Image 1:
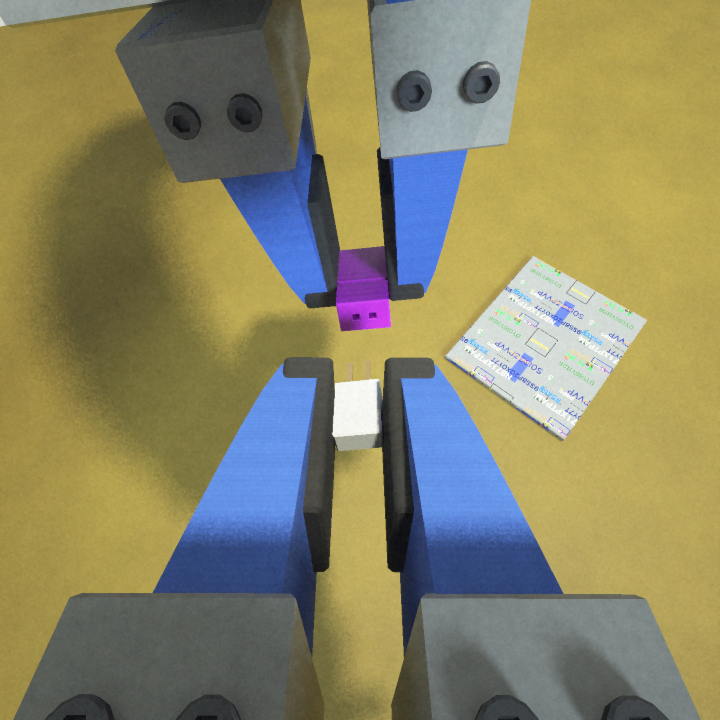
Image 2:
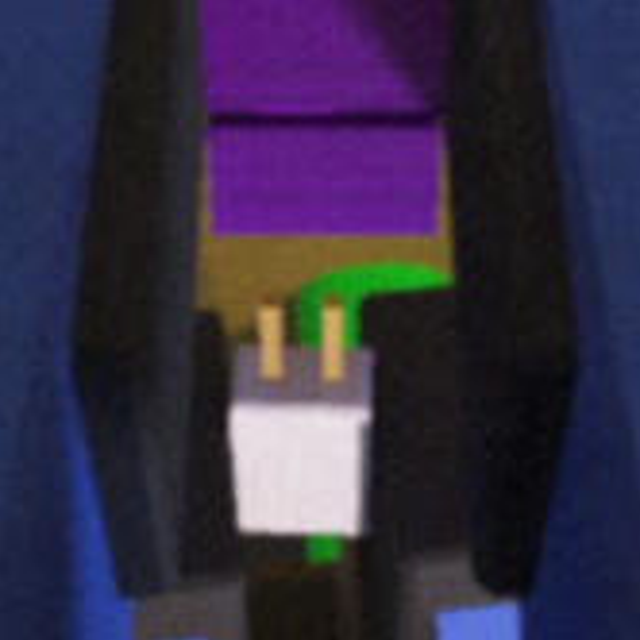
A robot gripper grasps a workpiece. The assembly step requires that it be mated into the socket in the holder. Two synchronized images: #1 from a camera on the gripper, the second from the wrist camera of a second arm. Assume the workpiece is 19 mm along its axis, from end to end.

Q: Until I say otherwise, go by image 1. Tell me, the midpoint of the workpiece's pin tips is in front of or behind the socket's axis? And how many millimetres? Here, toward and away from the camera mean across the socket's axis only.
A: 2.5 mm behind
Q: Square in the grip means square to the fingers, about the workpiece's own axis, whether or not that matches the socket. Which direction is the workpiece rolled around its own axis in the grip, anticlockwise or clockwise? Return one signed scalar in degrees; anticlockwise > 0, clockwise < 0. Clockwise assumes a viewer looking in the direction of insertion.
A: 8
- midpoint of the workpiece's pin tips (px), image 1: (359, 363)
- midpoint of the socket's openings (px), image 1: (364, 316)
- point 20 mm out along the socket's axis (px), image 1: (364, 385)
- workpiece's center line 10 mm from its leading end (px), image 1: (358, 402)
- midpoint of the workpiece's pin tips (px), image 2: (301, 300)
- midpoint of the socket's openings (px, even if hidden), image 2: (324, 183)
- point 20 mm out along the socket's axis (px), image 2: (324, 429)
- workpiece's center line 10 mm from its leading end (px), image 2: (302, 413)
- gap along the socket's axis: 11.8 mm
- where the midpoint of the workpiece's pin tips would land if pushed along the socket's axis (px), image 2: (299, 149)
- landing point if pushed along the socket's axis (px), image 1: (359, 326)
